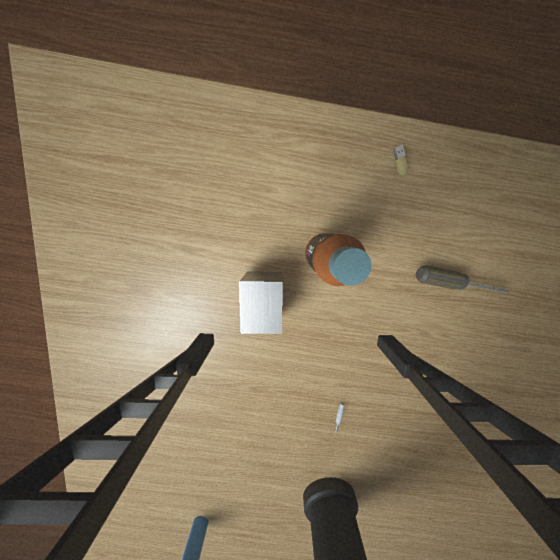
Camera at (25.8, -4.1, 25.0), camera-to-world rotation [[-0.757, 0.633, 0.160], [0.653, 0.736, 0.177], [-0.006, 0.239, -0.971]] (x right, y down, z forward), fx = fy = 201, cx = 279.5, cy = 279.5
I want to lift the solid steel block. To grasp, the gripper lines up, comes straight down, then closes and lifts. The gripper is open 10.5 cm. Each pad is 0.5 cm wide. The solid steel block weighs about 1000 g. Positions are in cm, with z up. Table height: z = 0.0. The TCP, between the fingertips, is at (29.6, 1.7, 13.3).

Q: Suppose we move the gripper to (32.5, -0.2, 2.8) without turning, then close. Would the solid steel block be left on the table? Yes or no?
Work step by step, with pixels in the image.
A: Open fingertips: (214, 294) and (304, 295)
Their height above the table: 2.8 cm
Way in: clear.
The fingers overlap it by 2.3 cm from their tips.
Width at the pads: 4.4 cm
Once gripped, the pads press on it head-on.
Weight: about 1000 g
Center of mass: (263, 300), 0.7 cm horizontally from the middle of where it's gripped
The pads can hold that.
Answer: No

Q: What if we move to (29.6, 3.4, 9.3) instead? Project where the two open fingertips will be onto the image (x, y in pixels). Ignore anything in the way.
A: (244, 328) and (367, 329)

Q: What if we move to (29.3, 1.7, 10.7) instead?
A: (227, 319) and (364, 320)
